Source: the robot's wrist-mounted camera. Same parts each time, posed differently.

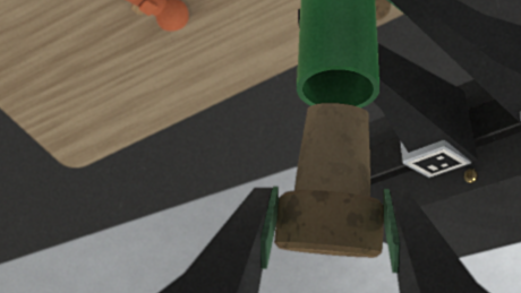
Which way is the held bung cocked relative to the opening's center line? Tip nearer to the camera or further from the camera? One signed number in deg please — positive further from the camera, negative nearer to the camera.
-17
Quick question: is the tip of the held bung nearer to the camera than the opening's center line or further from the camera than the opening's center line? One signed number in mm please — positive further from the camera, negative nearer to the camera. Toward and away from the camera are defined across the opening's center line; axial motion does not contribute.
+0.1
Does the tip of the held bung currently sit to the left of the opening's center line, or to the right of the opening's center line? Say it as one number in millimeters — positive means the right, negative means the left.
0.0
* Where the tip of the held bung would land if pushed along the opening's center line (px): (337, 90)

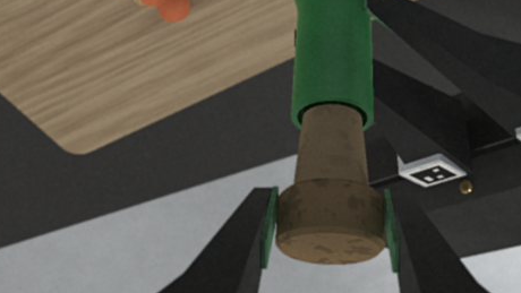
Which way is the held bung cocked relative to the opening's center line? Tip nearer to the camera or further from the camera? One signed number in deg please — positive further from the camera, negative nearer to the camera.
0
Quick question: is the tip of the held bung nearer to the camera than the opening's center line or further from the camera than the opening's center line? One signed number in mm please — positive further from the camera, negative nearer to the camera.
0.0
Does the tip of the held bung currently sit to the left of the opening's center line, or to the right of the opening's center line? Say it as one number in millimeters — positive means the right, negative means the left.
0.0
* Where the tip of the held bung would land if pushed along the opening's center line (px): (332, 118)
